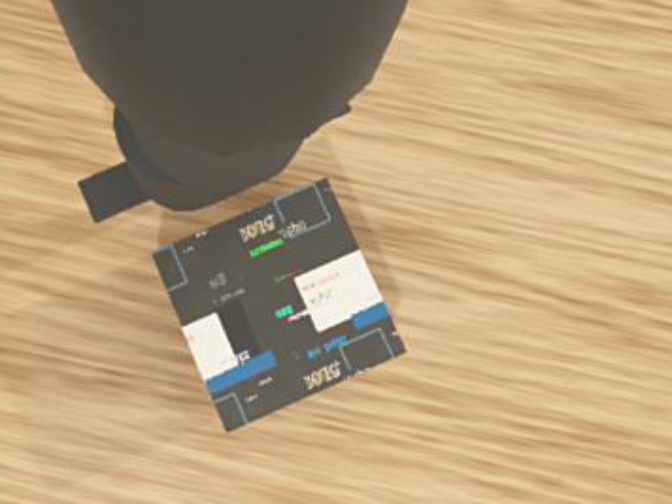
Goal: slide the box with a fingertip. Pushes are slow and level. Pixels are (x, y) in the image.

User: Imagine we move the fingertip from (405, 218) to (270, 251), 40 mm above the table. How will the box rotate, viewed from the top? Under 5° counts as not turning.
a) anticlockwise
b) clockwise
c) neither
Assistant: a
